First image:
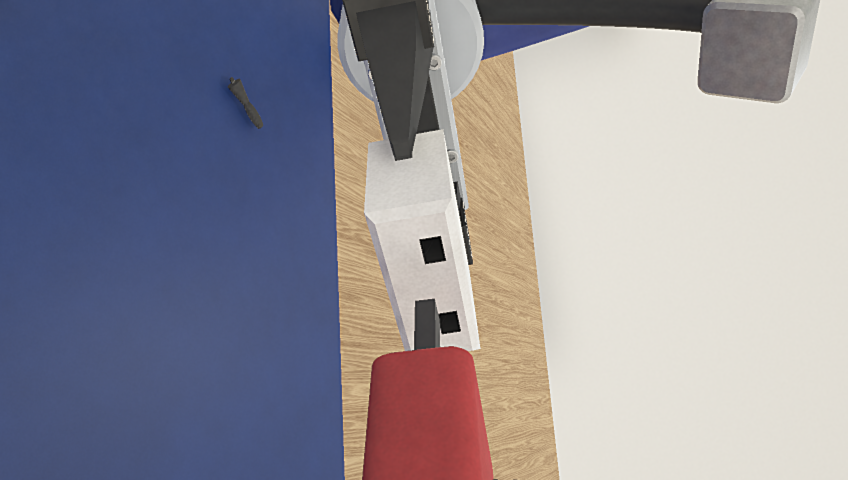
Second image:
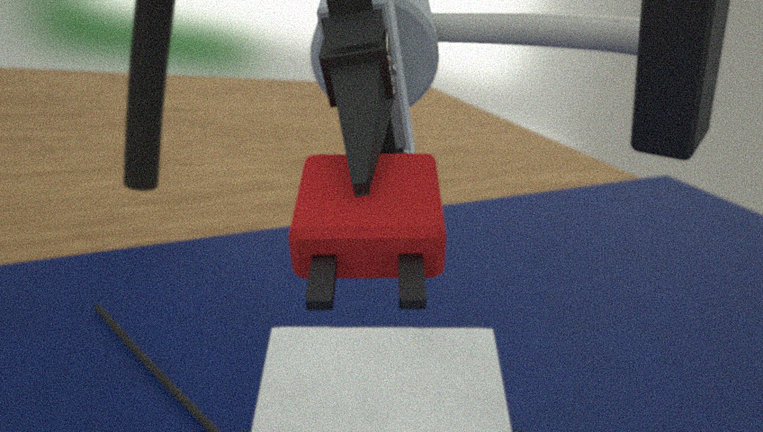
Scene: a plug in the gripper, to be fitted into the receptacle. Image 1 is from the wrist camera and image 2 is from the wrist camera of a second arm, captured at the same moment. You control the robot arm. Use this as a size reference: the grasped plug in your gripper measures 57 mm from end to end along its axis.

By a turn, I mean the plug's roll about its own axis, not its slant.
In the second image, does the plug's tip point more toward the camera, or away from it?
Toward
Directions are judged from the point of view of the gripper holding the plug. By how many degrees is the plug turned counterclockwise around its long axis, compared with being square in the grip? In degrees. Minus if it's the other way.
8
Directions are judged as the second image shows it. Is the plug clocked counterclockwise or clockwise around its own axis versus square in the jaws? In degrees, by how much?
Clockwise, 8°
